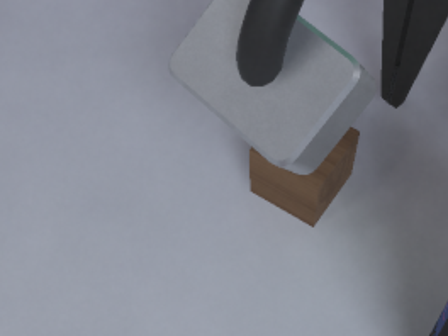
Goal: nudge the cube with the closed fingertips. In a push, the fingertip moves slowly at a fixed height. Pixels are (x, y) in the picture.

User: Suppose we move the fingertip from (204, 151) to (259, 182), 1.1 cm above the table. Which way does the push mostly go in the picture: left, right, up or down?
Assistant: right

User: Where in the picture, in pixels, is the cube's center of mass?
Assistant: (303, 162)

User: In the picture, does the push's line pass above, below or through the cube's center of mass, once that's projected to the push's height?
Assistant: Below it

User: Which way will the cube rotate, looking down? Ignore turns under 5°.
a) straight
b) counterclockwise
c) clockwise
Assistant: b
